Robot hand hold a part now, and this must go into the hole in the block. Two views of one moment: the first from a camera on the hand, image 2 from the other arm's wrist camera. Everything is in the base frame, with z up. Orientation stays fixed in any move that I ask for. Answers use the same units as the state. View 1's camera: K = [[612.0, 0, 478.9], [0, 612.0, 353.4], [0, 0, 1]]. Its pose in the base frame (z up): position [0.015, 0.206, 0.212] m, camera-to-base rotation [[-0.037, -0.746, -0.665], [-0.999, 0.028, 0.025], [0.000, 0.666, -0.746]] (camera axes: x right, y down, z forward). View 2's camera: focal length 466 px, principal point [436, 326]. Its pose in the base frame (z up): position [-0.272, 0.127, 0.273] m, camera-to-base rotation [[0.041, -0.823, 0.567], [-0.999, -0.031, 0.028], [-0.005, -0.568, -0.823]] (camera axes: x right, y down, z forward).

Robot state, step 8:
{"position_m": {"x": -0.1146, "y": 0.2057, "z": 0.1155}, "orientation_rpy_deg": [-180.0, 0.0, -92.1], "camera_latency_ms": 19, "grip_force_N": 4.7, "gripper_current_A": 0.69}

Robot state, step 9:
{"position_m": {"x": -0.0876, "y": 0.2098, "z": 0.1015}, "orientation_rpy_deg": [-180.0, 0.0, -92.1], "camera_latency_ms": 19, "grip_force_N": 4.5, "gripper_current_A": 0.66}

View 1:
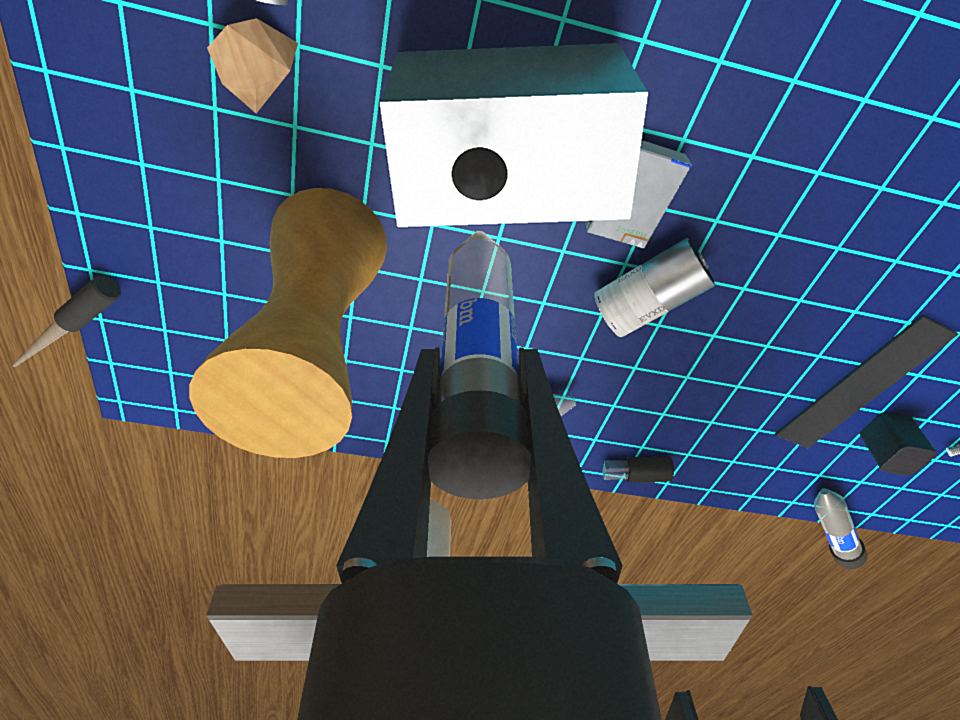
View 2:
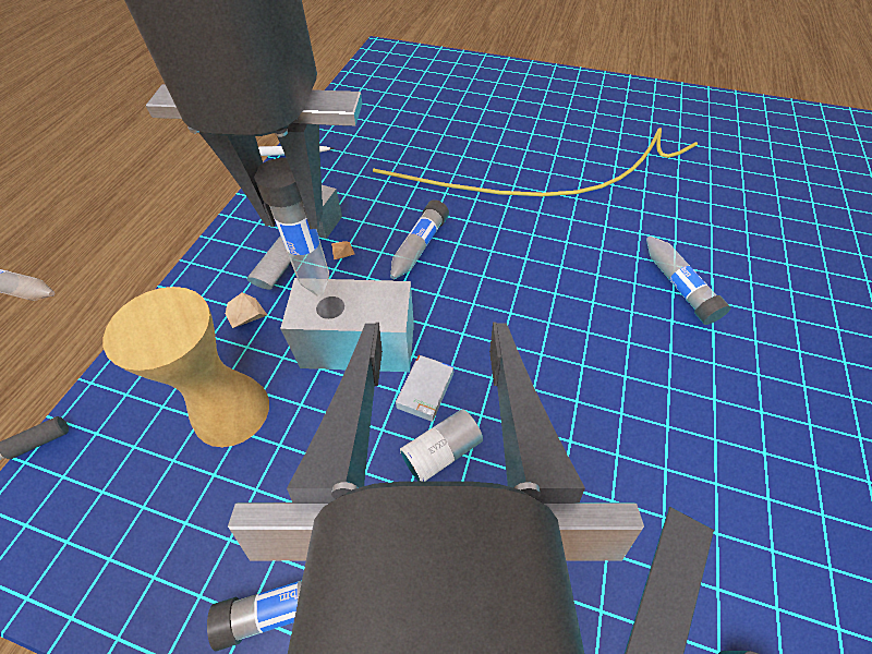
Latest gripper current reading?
0.66 A

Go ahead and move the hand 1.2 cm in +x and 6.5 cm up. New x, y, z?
{"x": -0.0756, "y": 0.2098, "z": 0.1665}
